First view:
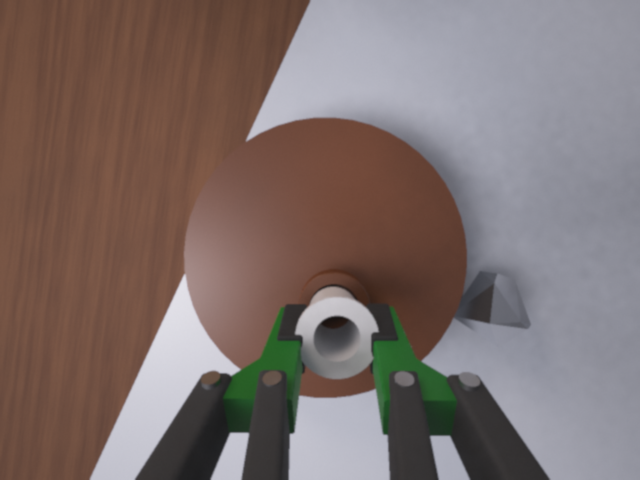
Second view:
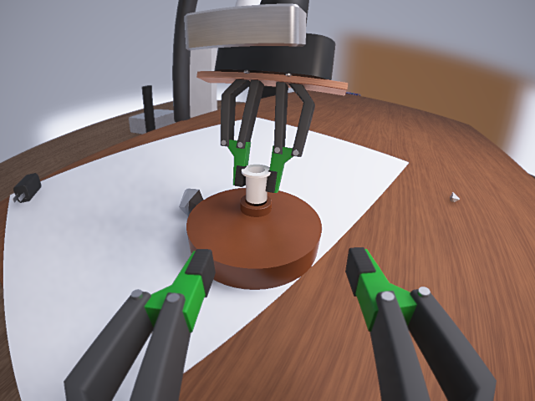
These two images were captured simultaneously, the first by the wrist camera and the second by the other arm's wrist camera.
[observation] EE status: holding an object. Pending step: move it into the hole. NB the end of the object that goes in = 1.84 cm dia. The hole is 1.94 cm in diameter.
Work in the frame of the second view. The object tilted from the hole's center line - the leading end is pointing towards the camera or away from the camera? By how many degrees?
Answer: 1° towards

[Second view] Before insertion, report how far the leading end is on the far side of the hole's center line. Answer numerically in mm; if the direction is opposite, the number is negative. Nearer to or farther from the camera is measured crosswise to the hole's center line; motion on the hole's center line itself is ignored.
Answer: 0

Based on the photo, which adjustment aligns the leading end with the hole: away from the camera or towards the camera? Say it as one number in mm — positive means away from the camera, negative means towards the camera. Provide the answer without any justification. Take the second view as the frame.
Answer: 0
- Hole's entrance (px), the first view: (334, 308)
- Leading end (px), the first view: (333, 310)
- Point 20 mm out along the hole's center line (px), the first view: (335, 326)
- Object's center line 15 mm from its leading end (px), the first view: (335, 324)
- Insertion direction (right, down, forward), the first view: [0.03, -0.07, 1.00]
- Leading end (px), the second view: (256, 198)
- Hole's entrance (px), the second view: (256, 200)
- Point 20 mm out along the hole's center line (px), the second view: (256, 180)
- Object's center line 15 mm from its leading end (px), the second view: (256, 183)
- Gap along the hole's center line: 2 mm
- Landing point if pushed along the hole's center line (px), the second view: (256, 200)
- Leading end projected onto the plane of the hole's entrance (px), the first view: (333, 309)

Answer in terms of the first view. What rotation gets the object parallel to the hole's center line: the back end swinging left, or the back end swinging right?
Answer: Left
